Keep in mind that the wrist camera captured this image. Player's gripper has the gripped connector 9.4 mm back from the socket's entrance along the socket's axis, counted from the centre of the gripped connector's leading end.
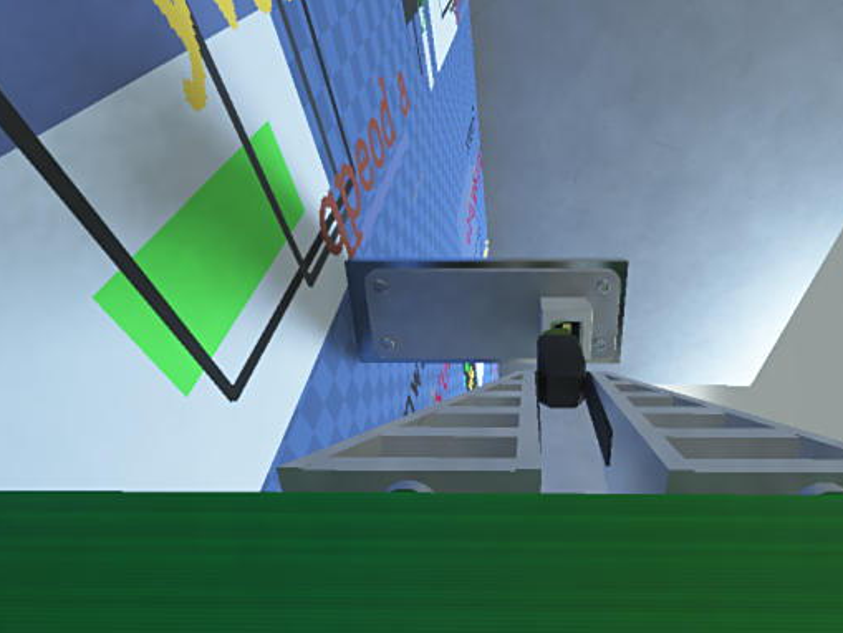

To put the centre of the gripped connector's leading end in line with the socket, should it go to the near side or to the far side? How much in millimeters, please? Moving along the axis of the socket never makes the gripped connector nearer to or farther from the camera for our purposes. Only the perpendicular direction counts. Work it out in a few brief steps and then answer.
Tip at (555, 341), socket at (566, 335)
Gap along the axis ≈ 9.4 mm
Pushed straight in, it lands at (553, 333)
Its miss has a component of 5.6 px to the near side
Scale that way ≈ 3.26 px/mm
Offset = 5.6 / 3.26 = 1.7 mm
Final answer: 1.7 mm to the far side

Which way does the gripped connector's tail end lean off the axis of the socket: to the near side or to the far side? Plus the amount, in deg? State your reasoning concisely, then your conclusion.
If it were straight, the gripped connector would be seen about 16° from end-on
It's seen about 17° from end-on
Its tail end leans 17 - 16 = 1° to the far side, so its tip points to the near side
Final answer: 1° to the far side
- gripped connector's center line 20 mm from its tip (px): (559, 366)
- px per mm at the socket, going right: 3.4
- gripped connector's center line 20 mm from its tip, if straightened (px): (559, 364)
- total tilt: 1°
